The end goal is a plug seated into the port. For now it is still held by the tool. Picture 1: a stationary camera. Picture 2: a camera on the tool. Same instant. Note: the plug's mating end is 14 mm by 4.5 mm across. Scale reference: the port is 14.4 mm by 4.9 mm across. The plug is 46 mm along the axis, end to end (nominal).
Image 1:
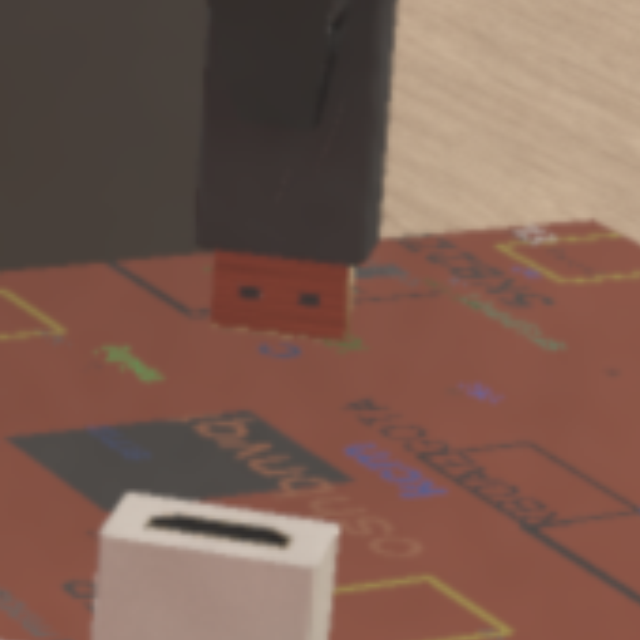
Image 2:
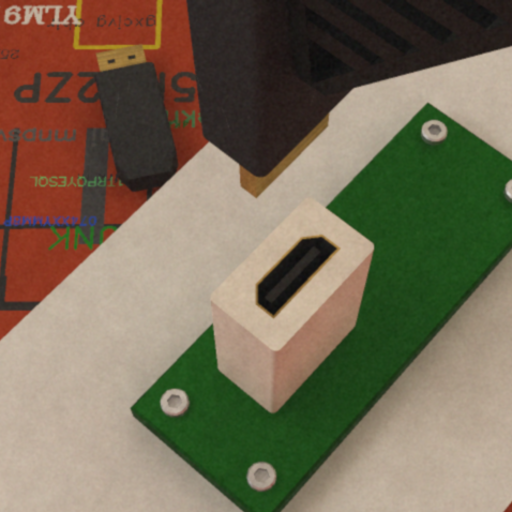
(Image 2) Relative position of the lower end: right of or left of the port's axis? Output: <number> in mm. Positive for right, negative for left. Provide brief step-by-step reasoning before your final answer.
Lower end at (279, 153), port at (293, 271)
Gap along the axis ≈ 20.3 mm
Pushed straight in, it lands at (276, 232)
Its miss has a component of 18.8 px left
Scale that way ≈ 6.79 px/mm
Offset = 18.8 / 6.79 = 2.8 mm
Final answer: -2.8
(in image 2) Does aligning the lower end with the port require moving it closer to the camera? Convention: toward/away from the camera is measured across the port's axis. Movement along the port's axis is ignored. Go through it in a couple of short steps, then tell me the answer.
Image 2: lower end at (279, 153), port at (293, 271)
Image 1: lower end at (281, 329), port at (220, 529)
Let g be the gap along the axis, d the offset away from image 2's camera, and s the offset to the right in image 2
s ≈ -2.8 mm
In image 2 it looks 14.9 mm out along the axis: 0.46 g + 0.89 d + 0.02 s = 14.9
In image 1 it looks 20.9 mm out along the axis: 0.93 g + 0.17 d - 0.31 s = 20.9
Solving: g = 20.4 mm, d = 6.3 mm
Final answer: yes
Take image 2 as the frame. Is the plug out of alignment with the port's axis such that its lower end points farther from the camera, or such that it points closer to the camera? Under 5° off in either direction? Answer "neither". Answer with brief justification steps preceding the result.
If it were straight, the plug would be seen about 34° from end-on
It's seen about 33° from end-on
Its top leans 34 - 33 = 1° closer to the camera, so its lower end points farther from the camera
Final answer: neither
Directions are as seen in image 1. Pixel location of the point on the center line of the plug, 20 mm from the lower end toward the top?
(294, 141)
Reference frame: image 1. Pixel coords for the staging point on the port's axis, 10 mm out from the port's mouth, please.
(228, 438)
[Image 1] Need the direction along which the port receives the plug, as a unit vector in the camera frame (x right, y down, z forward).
[-0.09, 0.95, 0.30]
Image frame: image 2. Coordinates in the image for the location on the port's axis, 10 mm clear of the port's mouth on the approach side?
(295, 238)
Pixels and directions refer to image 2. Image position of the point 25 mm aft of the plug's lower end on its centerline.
(281, 15)
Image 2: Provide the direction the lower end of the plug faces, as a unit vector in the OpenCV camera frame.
[0.01, 0.33, 0.94]
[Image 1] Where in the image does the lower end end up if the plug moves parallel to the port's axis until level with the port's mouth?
(264, 514)
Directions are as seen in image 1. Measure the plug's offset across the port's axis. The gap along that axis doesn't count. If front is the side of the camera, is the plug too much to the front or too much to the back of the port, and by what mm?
Too much to the back, 5.4 mm.
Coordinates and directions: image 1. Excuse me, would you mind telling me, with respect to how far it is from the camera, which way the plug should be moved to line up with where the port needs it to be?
Nearer the camera
